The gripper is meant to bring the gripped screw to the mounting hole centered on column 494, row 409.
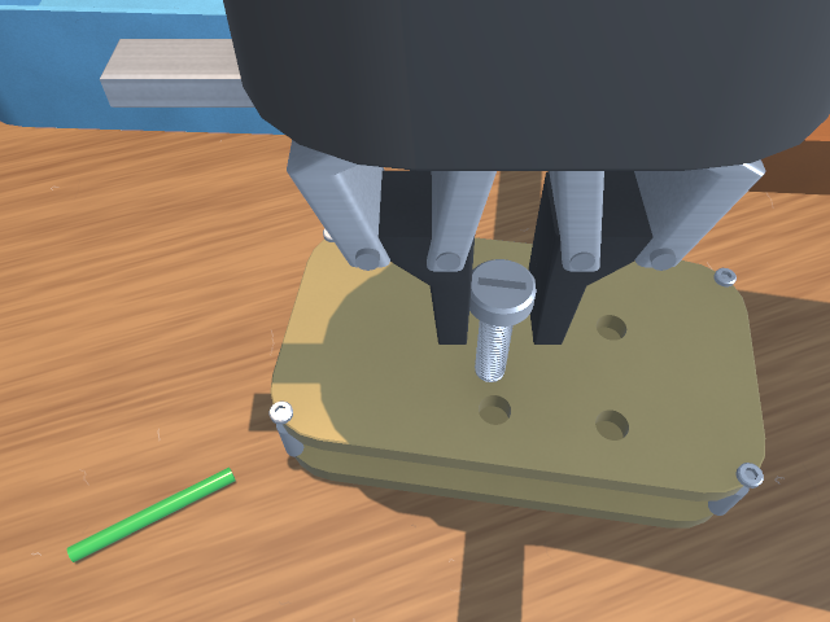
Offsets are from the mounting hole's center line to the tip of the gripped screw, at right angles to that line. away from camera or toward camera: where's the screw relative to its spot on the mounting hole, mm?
away from camera, 10 mm

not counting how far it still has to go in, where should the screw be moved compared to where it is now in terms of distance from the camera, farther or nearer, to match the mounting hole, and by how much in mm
nearer, 10 mm

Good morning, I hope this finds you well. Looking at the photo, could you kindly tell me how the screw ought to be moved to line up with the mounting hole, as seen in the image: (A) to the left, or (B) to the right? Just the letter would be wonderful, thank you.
B

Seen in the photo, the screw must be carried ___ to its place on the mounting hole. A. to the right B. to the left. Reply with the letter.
A
